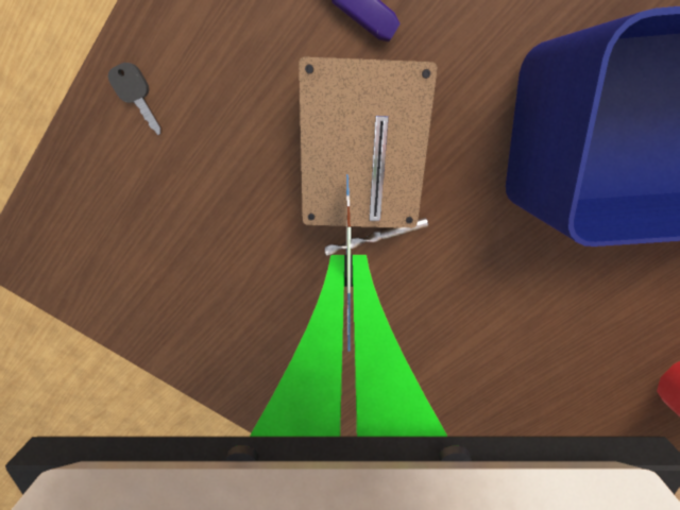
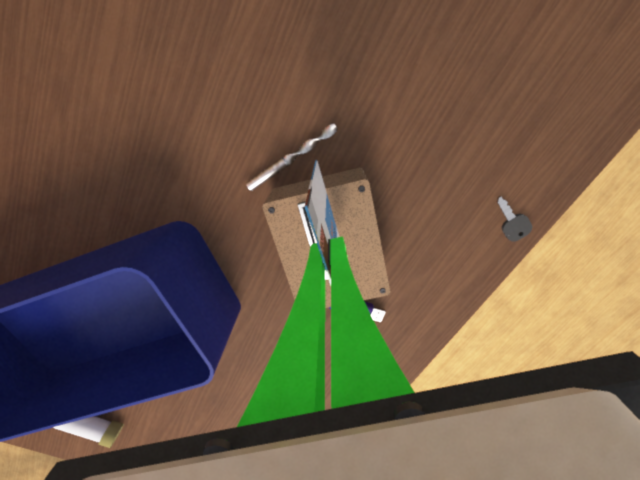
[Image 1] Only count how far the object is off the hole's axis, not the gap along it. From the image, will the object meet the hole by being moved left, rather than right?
No
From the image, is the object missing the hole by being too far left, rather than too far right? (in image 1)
Yes
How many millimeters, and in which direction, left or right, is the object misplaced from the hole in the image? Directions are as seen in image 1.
18 mm, left
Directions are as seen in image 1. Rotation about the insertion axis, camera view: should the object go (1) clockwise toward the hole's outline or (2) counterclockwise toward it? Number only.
1
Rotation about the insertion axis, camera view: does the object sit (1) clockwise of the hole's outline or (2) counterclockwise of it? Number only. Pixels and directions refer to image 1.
2
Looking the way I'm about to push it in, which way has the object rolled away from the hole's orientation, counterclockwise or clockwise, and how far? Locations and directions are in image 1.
Counterclockwise, 2°.
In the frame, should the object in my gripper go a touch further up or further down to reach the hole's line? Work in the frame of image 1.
up
